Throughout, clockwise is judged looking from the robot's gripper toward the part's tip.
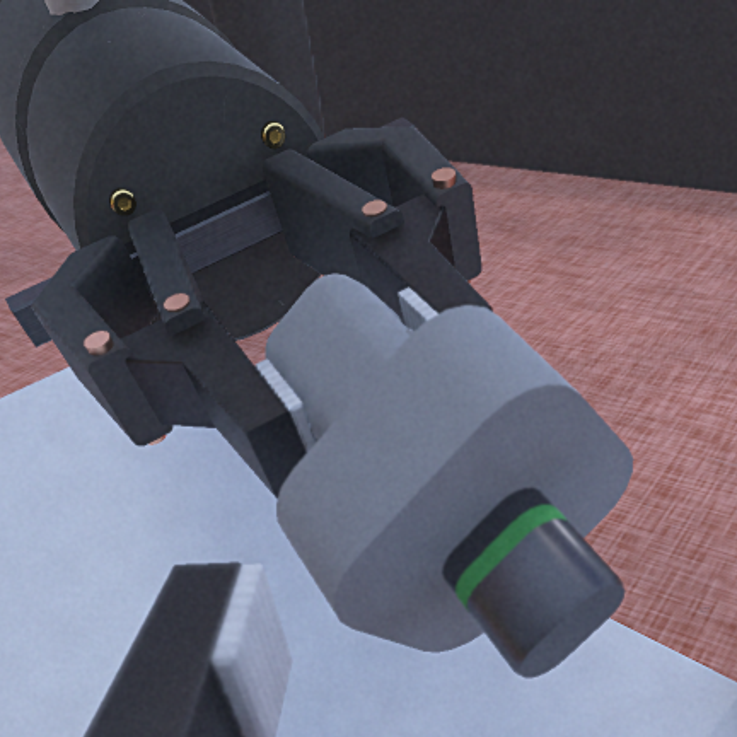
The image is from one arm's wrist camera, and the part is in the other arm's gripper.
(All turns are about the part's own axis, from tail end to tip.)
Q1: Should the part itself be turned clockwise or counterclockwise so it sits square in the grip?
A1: Counterclockwise
